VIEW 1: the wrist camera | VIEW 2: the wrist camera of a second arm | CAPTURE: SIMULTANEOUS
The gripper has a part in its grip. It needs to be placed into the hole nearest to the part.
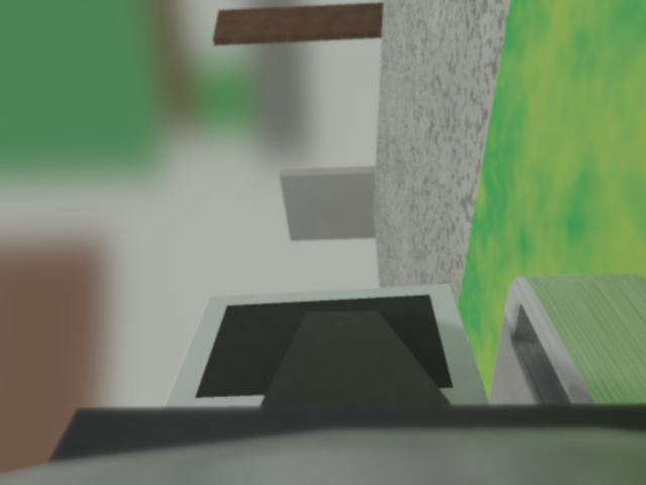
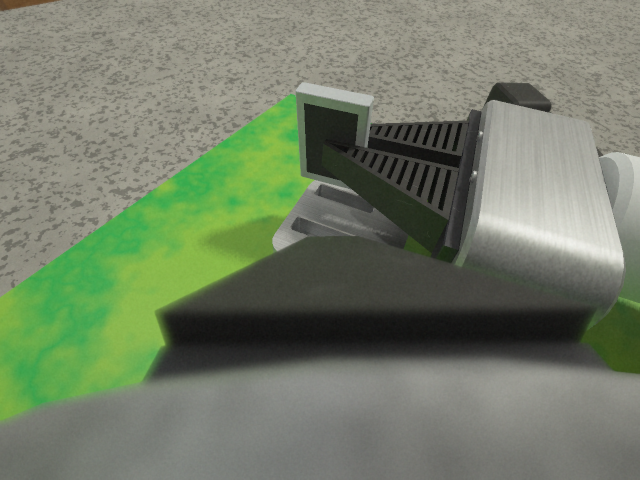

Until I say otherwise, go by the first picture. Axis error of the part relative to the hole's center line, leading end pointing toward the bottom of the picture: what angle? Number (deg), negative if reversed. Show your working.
Leading end at (466, 353)
50 mm back along its center line: (209, 365)
If it were straight, that would be at (205, 359)
The difference has a component of 5.3 px toward the bottom of the picture
At about 5.25 px/mm, that's 5.3 / 5.25 = 1.0 mm
Its rear end leans asin(1.0 / 50) = 1° that way, so its leading end points toward the top of the picture
Answer: -1
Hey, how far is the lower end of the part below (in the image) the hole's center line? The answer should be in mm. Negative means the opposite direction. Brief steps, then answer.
Leading end at (466, 353), hole at (546, 390)
Gap along the axis ≈ 11.6 mm
Pushed straight in, it lands at (528, 352)
Its miss has a component of 39.0 px toward the top of the picture
Scale that way ≈ 5.73 px/mm
Offset = 39.0 / 5.73 = 6.8 mm
Answer: -6.8
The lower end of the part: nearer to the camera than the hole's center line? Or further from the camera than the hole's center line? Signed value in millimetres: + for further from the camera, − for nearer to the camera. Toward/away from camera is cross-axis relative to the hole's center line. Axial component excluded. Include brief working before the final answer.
The first picture: leading end at (466, 353), hole at (546, 390)
The second picture: leading end at (331, 178), hole at (345, 197)
Let g be the gap along the axis, d the offset away from the first picture's camera, and s the offset downward in the first picture
s ≈ -6.8 mm
In the first picture it looks 13.2 mm out along the axis: 0.94 g + 0.34 d + 0.01 s = 13.2
In the second picture it looks -9.6 mm across the axis (right is positive): -0.87 d + 0.49 s = -9.6
Solving: g = 11.5 mm, d = 7.2 mm
Answer: +7.2
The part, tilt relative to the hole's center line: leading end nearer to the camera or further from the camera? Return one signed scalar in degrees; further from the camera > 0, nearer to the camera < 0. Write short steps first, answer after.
If it were straight, the part would be seen about 77° from end-on
It's seen about 80° from end-on
Its rear end leans 80 - 77 = 3° further from the camera, so its leading end points nearer to the camera
Answer: -3
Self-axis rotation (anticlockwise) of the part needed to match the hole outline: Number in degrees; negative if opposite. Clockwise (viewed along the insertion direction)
-3
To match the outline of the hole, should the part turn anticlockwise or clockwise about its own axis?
Clockwise
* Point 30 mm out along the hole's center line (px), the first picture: (372, 394)
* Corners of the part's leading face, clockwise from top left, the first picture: (450, 281), (491, 408), (488, 450), (449, 316)
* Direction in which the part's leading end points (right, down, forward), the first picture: [1.00, -0.06, -0.08]
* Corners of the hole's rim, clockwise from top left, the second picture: (320, 183), (376, 201), (371, 213), (313, 193)
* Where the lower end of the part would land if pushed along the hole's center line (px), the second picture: (330, 193)
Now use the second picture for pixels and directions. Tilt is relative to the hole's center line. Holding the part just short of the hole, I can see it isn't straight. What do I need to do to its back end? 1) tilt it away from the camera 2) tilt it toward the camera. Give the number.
1
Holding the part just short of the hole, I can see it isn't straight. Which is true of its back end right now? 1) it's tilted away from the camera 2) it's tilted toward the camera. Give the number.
2
